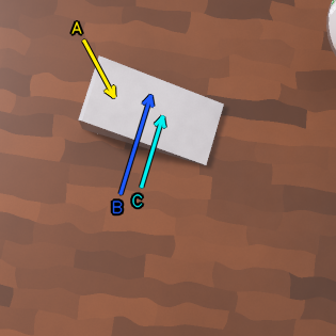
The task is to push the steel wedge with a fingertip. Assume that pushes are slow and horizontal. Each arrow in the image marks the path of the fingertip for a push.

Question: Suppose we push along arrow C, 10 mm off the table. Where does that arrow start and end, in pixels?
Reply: From (141, 186) to (162, 117)

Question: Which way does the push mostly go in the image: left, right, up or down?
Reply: up

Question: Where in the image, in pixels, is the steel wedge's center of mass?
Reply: (136, 108)

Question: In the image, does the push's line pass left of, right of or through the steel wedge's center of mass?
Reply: Right of it

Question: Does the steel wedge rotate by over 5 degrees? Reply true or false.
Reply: true
